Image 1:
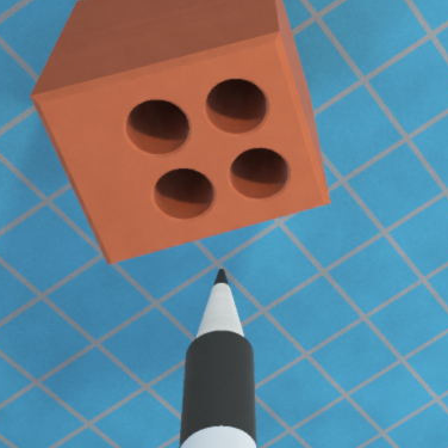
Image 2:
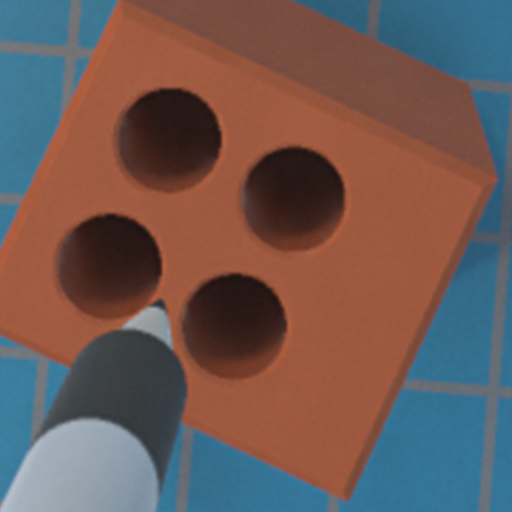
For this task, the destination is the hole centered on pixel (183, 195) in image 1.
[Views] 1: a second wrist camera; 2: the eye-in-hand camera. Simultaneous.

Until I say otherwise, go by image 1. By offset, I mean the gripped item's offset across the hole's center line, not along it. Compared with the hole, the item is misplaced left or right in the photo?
Right

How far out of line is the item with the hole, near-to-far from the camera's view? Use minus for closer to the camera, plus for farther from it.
-8 mm
